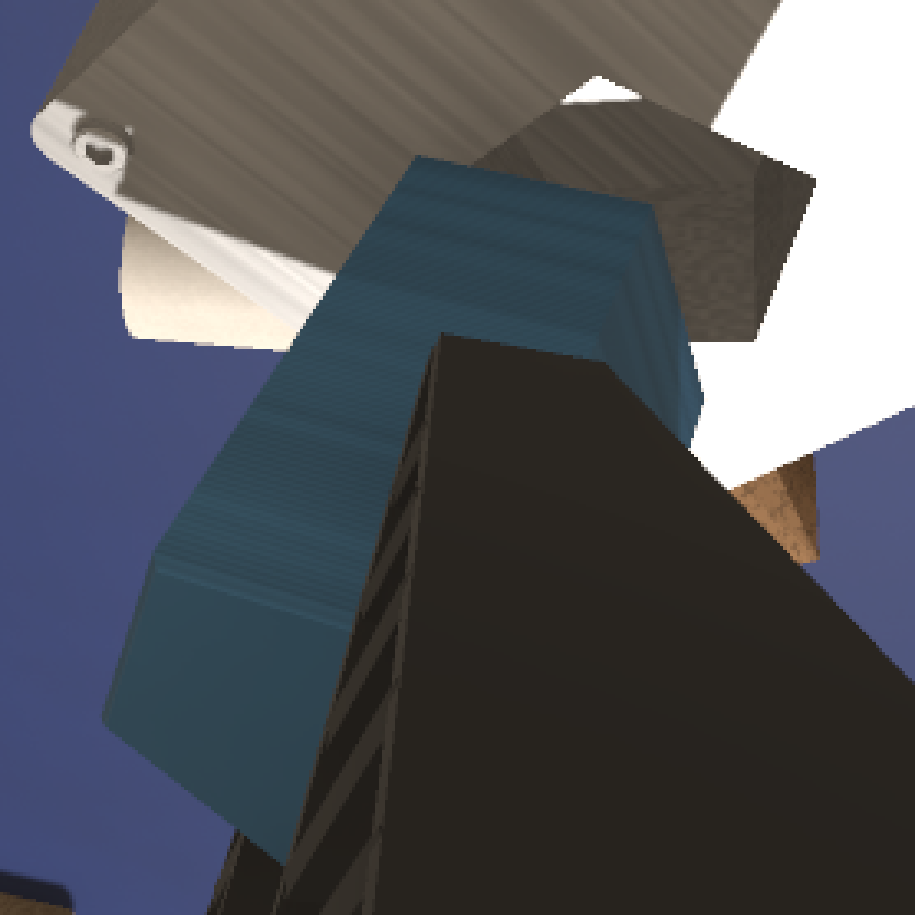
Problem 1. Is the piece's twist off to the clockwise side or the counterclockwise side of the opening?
counterclockwise

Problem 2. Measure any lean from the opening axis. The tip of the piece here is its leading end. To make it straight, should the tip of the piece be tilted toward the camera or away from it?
The tip should be tilted 7° toward the camera.

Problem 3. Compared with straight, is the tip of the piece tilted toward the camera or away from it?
The tip is tilted 7° away from the camera.

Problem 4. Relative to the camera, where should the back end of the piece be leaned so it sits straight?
Away from the camera

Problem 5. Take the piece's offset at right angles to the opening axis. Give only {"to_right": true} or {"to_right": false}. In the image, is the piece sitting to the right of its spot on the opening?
{"to_right": false}

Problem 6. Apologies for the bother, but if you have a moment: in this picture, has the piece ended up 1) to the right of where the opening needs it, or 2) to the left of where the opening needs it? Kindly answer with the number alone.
2

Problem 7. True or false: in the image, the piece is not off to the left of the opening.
False

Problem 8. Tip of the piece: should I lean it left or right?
Left.

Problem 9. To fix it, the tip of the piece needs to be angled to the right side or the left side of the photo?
It needs to be angled to the left side.

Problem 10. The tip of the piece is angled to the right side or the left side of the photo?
It is angled to the right side.

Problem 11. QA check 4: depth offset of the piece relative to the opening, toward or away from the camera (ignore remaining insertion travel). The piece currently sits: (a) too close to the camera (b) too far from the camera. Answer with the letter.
b
